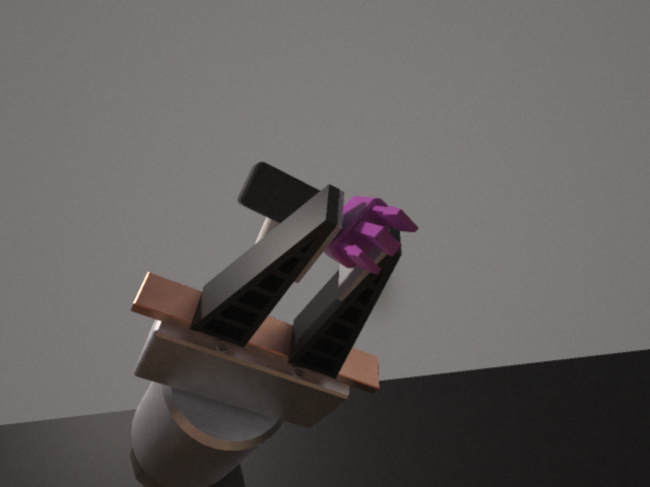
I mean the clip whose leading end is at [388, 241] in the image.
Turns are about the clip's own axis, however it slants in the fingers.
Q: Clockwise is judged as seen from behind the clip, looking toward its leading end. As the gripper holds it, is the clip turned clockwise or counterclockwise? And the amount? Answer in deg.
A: counterclockwise, 20°
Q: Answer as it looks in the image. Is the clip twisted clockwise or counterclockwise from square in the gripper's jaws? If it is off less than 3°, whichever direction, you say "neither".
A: clockwise
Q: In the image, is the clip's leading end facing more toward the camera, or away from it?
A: toward
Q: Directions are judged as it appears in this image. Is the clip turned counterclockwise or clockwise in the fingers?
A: clockwise
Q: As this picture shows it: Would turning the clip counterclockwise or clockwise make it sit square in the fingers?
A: counterclockwise
